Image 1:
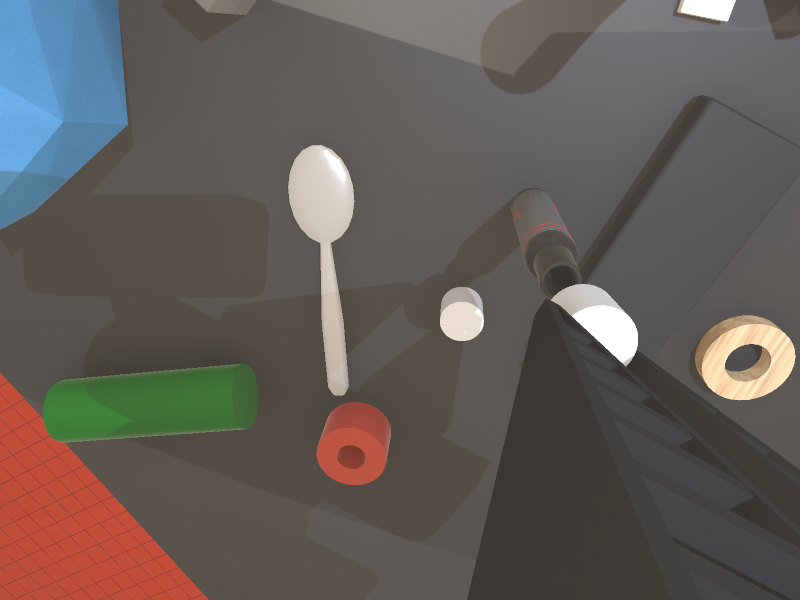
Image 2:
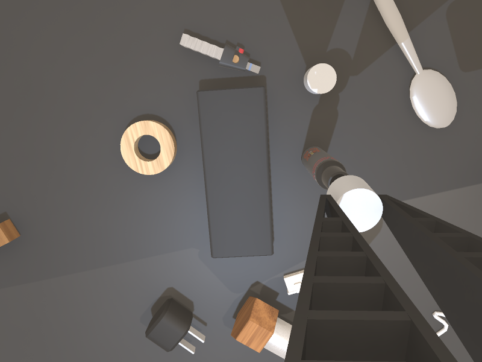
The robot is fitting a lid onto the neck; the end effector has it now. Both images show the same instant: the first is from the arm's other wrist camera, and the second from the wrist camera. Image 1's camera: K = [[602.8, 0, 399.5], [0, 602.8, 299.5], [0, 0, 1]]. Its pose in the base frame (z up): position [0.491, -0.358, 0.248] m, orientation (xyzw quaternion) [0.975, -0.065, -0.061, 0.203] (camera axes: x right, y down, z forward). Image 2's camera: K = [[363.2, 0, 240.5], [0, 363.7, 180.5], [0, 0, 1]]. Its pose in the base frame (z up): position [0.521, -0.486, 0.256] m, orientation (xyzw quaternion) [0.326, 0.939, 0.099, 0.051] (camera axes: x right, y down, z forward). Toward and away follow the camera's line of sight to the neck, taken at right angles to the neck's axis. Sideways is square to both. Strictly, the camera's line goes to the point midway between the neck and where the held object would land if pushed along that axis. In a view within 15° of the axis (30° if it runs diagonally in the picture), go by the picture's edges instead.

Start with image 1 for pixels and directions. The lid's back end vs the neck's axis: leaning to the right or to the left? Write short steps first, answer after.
Leading end at (579, 318)
10 mm back along its center line: (590, 332)
If it were straight, that would be at (587, 335)
The difference has a component of 3.9 px to the right
At about 4.28 px/mm, that's 3.9 / 4.28 = 0.9 mm
Its back end leans asin(0.9 / 10) = 5° that way, so its leading end points to the left
=> Right
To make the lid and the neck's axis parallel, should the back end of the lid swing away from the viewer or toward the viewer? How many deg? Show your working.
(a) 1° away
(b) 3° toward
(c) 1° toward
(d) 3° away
Leading end at (579, 318)
10 mm back along its center line: (590, 332)
If it were straight, that would be at (587, 335)
The difference has a component of 2.1 px toward the viewer
At about 3.66 px/mm, that's 2.1 / 3.66 = 0.6 mm
Its back end leans asin(0.6 / 10) = 3° that way, so its leading end points away from the viewer
=> d
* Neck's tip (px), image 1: (560, 281)
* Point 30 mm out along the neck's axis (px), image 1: (579, 327)
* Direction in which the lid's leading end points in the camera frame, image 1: [0.04, -0.32, 0.95]
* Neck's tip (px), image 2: (340, 183)
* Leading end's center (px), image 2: (347, 195)
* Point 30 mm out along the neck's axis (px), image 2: (357, 200)
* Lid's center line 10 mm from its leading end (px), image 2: (354, 204)
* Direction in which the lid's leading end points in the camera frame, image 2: [0.04, -0.32, 0.95]
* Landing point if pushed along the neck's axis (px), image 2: (336, 183)
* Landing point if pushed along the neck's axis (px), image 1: (566, 284)
